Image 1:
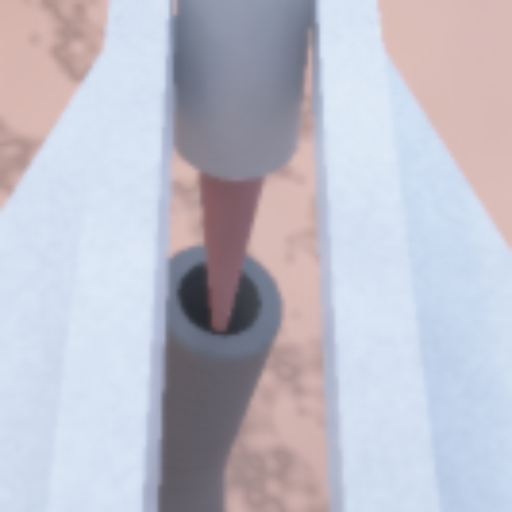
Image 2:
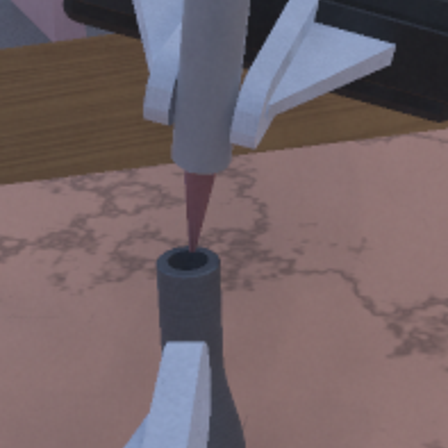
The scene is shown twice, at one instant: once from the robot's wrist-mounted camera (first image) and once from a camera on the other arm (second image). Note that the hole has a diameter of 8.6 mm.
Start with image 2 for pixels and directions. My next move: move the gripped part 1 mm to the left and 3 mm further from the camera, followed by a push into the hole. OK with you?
Not yet. That move goes the wrong way. Swing the gripped part's back end 6° to the left and 11° further from the camera, pivoting on its tip. Move the gripped part 1 mm to the left and 3 mm nearer to the camera. Then guide it straight in.
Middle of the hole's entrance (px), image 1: (219, 297)
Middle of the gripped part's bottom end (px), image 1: (219, 326)
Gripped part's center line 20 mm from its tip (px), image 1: (232, 168)
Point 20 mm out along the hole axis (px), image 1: (265, 169)
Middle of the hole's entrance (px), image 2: (188, 260)
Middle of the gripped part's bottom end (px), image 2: (192, 250)
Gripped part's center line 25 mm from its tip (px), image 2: (201, 152)
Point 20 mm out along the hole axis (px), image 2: (184, 173)
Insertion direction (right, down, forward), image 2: [-0.02, 0.90, 0.43]
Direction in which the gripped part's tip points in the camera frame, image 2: [-0.15, 0.80, 0.58]
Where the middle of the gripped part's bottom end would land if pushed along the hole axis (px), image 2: (192, 252)
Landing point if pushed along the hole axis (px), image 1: (218, 329)
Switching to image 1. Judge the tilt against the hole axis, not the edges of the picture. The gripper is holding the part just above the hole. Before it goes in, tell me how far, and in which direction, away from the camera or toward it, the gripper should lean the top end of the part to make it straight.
6 degrees, toward the camera
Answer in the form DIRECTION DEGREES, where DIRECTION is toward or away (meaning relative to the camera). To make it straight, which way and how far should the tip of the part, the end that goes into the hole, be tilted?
away 6
